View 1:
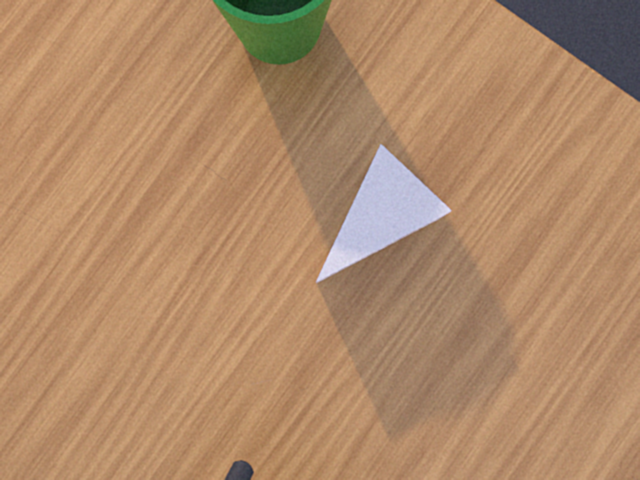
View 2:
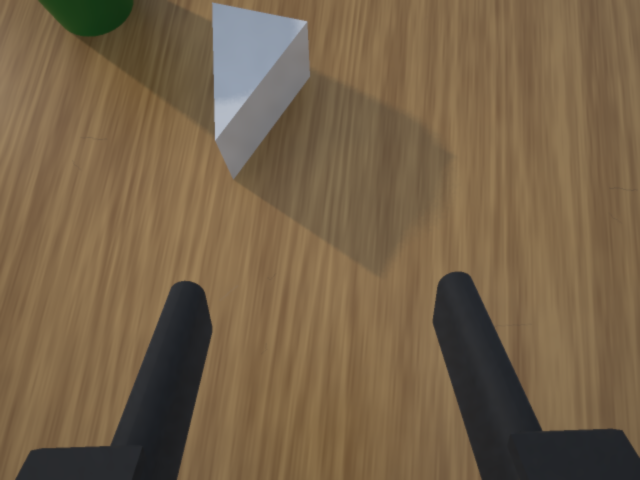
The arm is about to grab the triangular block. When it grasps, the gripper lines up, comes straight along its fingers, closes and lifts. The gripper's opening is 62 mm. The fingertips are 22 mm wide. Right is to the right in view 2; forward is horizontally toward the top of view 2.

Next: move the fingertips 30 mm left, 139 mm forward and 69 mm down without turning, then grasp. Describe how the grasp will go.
It's held firmly, and lifts cleanly.
